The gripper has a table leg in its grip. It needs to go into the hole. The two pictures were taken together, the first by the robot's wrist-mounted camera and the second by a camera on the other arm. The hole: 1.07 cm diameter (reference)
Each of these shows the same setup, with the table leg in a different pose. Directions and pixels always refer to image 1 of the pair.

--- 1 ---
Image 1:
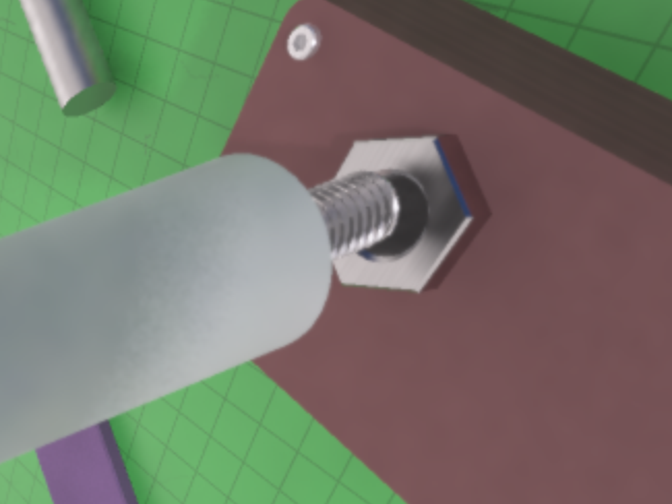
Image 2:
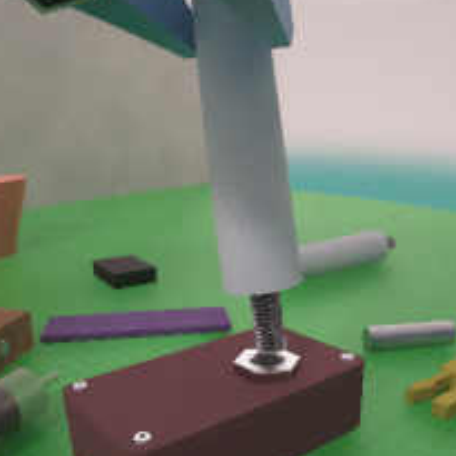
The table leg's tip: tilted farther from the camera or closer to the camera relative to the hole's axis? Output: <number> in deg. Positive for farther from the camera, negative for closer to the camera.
-2
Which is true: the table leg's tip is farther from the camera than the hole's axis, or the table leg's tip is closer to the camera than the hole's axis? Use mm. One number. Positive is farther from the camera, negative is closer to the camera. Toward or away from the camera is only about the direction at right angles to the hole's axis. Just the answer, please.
-0.3
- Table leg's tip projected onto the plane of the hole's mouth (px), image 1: (385, 204)

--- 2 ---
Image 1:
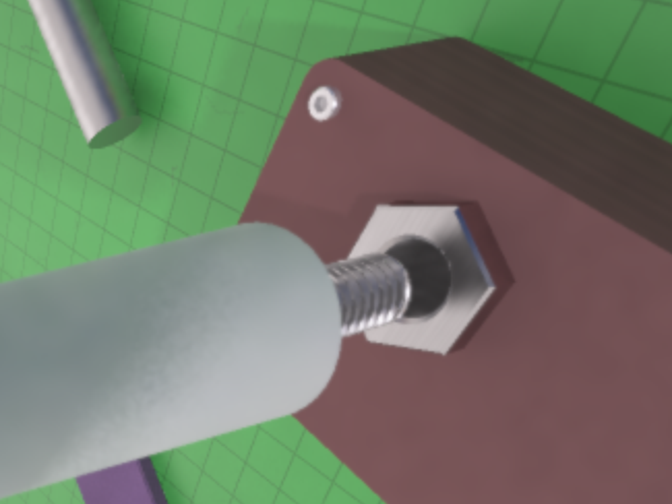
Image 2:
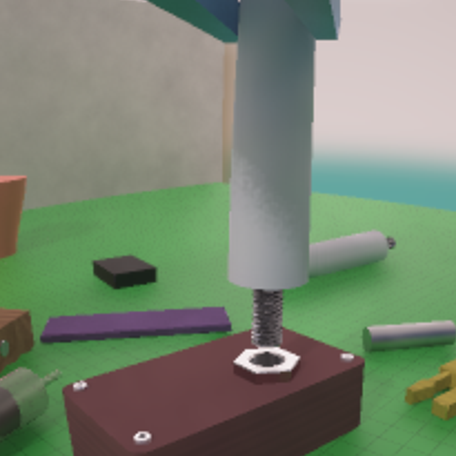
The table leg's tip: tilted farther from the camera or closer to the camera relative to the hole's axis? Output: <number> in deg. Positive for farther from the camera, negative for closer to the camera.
0
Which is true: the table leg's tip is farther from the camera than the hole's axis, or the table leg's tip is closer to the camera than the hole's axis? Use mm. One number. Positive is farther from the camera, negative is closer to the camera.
-0.1
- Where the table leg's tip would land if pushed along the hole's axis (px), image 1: (408, 280)

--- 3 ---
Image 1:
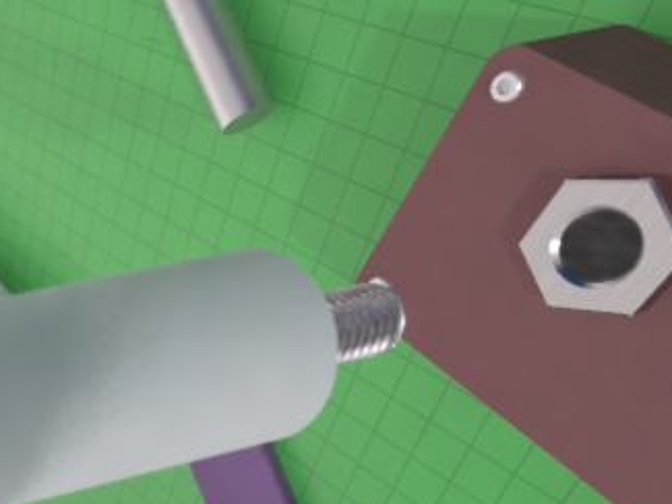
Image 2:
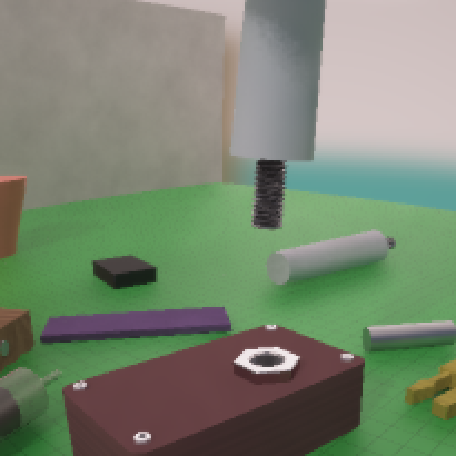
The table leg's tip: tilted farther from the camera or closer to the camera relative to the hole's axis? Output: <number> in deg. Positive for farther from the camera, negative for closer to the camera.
2
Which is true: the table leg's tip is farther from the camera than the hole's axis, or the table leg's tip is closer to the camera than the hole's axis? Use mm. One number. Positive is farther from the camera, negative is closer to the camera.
1.9
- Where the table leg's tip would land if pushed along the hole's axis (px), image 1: (582, 254)

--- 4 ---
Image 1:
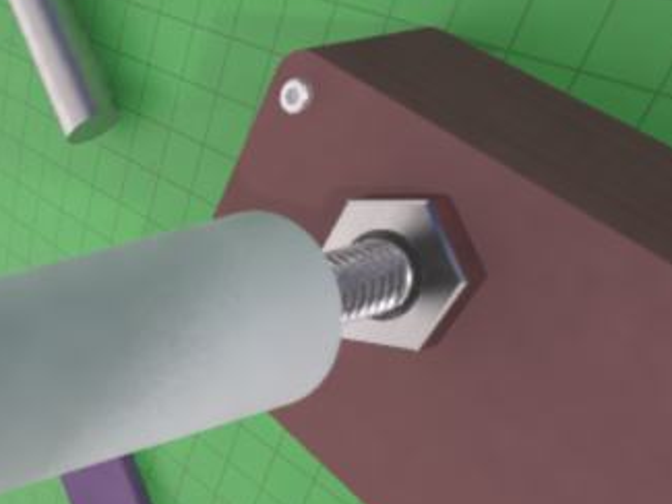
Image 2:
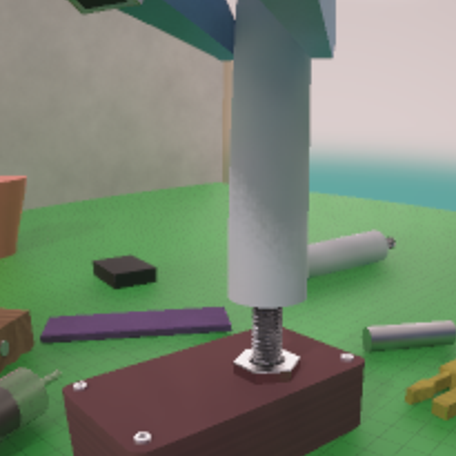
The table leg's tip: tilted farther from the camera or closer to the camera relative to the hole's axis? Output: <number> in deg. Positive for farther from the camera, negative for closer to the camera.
0
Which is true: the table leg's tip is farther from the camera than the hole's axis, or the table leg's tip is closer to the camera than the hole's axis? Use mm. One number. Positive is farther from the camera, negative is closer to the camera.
0.0
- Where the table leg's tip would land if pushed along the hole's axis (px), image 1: (380, 275)

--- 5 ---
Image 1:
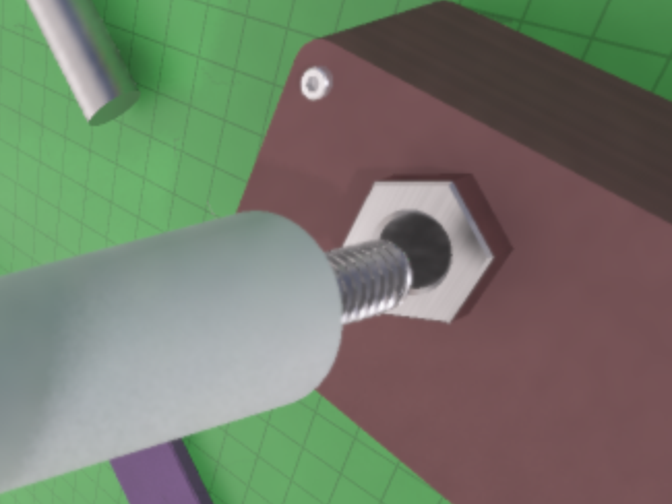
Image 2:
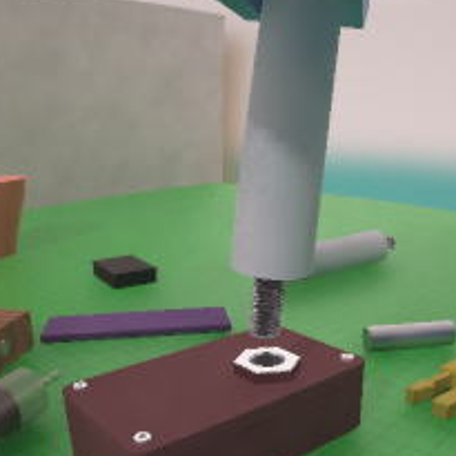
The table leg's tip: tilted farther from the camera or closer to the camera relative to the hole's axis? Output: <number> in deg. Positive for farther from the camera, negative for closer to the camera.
3
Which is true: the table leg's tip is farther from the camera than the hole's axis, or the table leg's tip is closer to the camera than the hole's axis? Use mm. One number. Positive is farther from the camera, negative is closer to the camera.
-3.5
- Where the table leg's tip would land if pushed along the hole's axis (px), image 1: (435, 252)

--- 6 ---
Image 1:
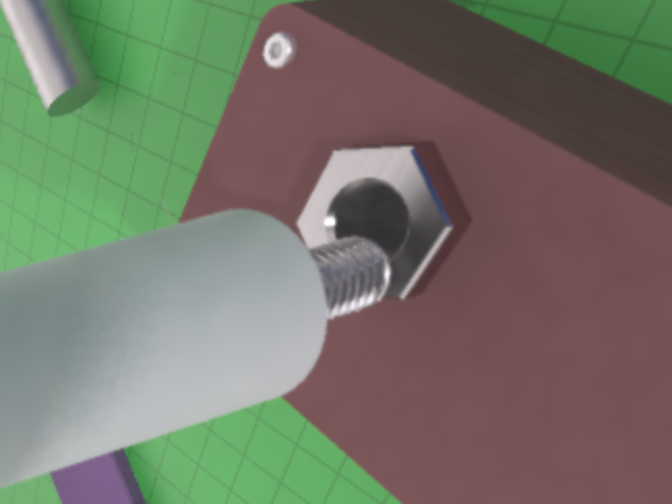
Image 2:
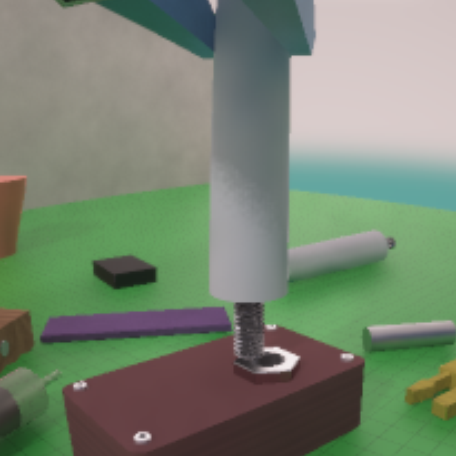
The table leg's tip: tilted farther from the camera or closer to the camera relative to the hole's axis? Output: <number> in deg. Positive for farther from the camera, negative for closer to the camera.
0
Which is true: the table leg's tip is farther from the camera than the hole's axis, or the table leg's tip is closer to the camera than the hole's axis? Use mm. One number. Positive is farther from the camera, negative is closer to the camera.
1.8
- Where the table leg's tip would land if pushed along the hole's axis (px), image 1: (363, 270)
